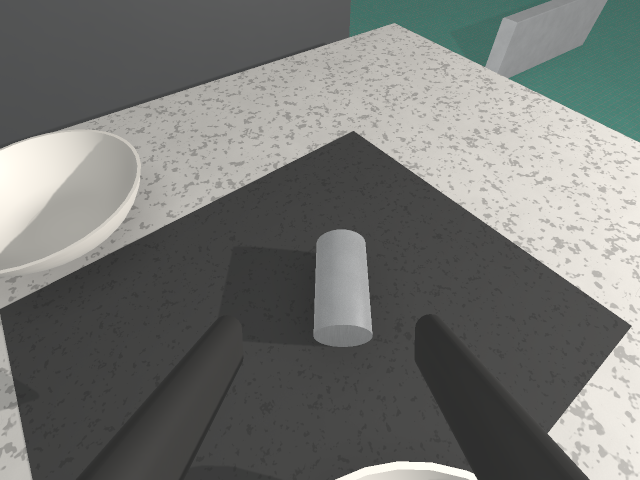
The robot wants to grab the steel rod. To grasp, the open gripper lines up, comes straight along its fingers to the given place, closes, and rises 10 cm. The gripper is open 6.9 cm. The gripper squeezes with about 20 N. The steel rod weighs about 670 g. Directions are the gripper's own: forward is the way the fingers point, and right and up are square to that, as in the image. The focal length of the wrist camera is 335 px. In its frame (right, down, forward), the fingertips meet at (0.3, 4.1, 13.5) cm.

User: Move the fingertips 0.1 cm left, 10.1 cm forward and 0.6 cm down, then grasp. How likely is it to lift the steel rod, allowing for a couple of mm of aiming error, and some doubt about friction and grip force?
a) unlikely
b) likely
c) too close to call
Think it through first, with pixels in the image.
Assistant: Open fingertips: (276, 287) and (374, 286)
Their height above the table: 2.4 cm
Way in: clear.
The fingers overlap it by 3.2 cm from their tips.
Width at the pads: 3.8 cm
Once gripped, the pads press on it about 5° from head-on.
Weight: about 670 g
Center of mass: (341, 286)
The pads can hold that.
Answer: b

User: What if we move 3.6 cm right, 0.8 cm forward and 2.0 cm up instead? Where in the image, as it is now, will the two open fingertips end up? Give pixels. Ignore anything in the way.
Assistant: (331, 289) and (498, 287)

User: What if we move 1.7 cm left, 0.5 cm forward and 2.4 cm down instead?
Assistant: (209, 390) and (370, 389)

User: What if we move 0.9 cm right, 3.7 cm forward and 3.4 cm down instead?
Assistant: (279, 372) and (410, 372)

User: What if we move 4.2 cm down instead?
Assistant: (247, 438) and (411, 438)
